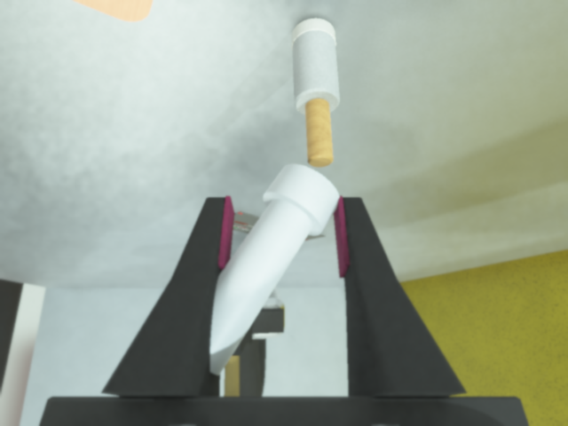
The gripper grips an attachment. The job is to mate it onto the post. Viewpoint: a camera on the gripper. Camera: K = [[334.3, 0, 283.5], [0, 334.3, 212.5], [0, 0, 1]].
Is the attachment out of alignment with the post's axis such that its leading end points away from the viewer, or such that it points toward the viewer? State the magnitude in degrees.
11 degrees away
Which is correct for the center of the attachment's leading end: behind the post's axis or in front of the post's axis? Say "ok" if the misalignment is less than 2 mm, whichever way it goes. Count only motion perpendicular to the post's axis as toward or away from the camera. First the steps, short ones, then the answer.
Leading end at (310, 186), post at (320, 162)
Gap along the axis ≈ 5.4 mm
Pushed straight on, it lands at (309, 169)
Its miss has a component of 5.8 px away from the viewer
Scale that way ≈ 1.51 px/mm
Offset = 5.8 / 1.51 = 3.8 mm
So: behind
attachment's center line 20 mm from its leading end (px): (273, 242)
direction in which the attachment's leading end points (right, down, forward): [0.53, -0.78, 0.35]
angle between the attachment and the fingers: 33 degrees
